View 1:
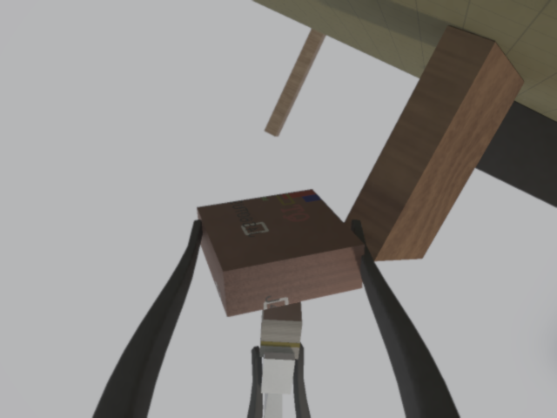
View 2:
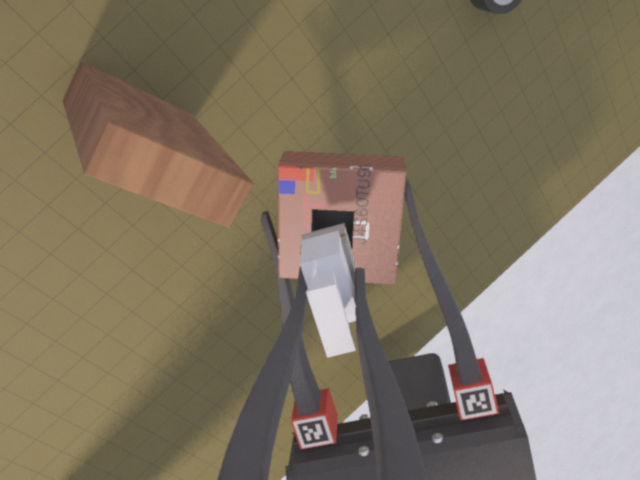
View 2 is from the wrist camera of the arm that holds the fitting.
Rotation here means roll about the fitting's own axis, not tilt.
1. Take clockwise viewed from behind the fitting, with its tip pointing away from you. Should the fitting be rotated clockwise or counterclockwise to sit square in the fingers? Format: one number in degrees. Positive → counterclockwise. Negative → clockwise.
-18
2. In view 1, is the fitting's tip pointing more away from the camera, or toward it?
toward
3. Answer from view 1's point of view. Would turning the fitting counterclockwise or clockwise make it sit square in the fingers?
counterclockwise
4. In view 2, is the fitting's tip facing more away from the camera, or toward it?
away
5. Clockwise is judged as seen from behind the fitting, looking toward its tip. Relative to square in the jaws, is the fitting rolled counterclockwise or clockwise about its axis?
counterclockwise
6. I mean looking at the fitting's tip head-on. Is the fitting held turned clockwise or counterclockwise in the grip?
clockwise
